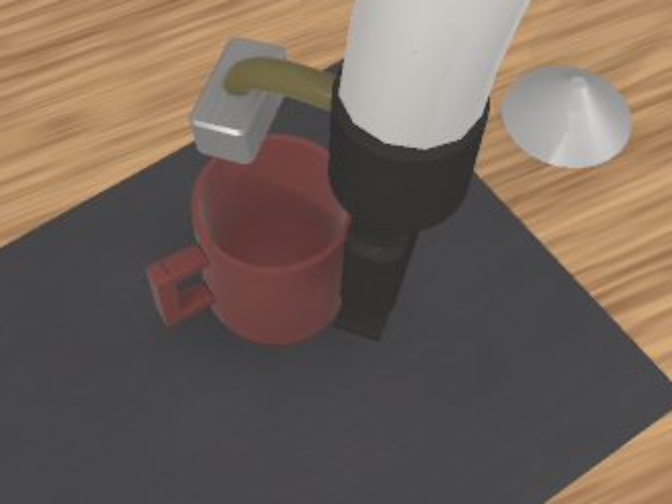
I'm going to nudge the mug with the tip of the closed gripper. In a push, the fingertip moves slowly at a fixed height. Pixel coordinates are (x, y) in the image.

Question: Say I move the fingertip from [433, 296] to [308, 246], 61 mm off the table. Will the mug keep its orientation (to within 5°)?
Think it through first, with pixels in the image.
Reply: In the image, it goes mostly left.
The center of mass is at [264, 253]. Projected to the push's height, it's at [263, 226].
The push's line passes through the center of mass.
Pushing left, through the center of mass, slides it with almost no turn.
Answer: Yes.
